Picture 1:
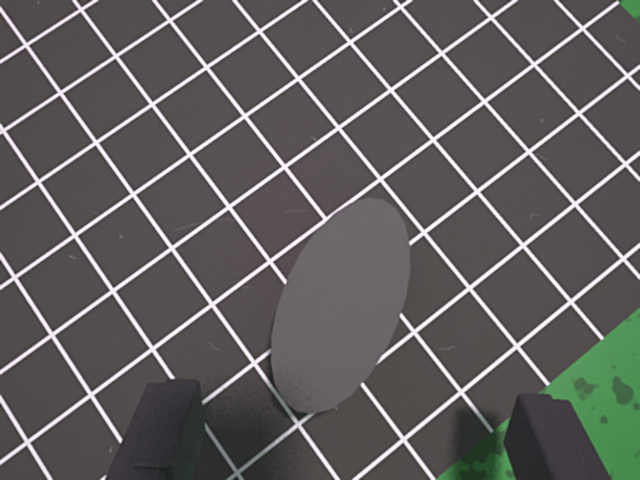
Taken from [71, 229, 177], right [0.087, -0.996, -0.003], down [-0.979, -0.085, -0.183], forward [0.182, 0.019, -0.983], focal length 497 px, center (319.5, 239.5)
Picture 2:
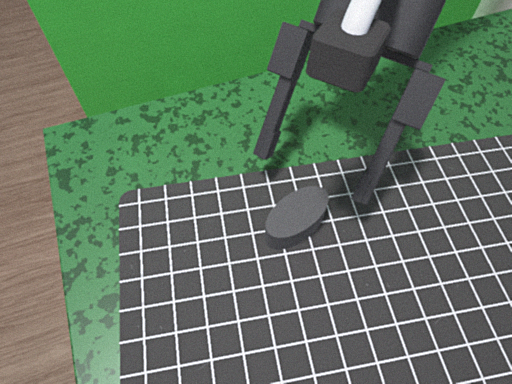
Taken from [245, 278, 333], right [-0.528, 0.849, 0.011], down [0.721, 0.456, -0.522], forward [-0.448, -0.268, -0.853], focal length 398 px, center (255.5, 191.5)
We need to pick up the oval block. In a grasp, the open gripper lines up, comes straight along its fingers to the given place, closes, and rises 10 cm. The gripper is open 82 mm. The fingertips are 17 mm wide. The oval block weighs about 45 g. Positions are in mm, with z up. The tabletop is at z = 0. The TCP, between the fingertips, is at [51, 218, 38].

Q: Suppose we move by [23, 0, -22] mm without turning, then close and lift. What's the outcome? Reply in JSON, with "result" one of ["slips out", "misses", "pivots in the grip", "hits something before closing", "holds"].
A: {"result": "holds"}
